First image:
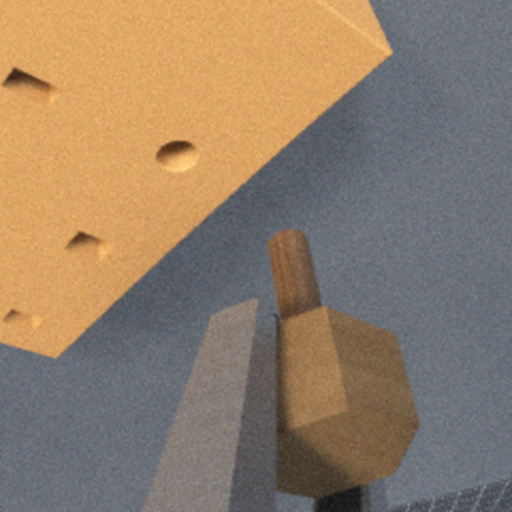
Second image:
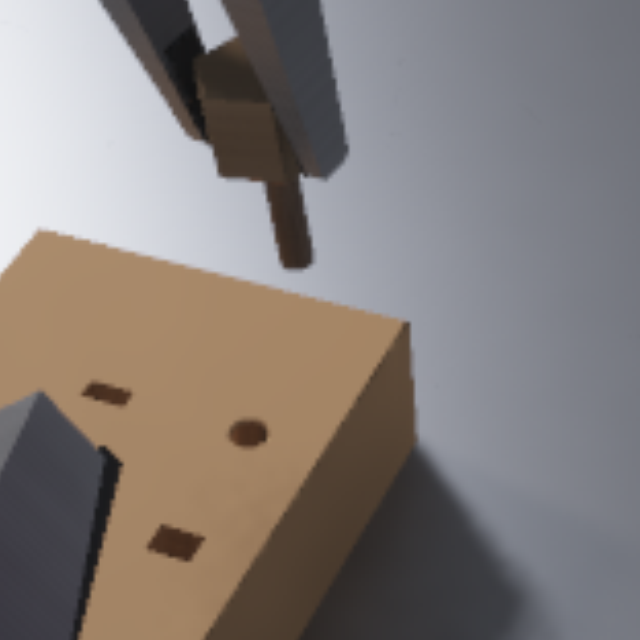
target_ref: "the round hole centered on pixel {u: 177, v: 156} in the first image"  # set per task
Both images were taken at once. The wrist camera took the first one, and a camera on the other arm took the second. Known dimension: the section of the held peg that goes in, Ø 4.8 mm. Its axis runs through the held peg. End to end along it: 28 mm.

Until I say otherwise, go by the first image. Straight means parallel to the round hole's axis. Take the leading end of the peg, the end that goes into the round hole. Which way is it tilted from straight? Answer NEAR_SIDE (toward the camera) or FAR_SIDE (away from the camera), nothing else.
FAR_SIDE
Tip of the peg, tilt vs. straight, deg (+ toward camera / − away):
-5°
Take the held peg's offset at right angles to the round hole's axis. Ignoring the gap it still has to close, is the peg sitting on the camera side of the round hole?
Yes
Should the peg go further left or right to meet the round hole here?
left
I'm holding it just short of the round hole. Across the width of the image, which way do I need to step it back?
To the left.
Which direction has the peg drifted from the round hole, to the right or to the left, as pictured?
It has drifted to the right.
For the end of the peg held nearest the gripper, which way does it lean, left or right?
left
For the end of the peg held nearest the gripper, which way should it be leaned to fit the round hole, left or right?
right
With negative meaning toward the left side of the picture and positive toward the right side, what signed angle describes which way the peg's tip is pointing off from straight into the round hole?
+2°
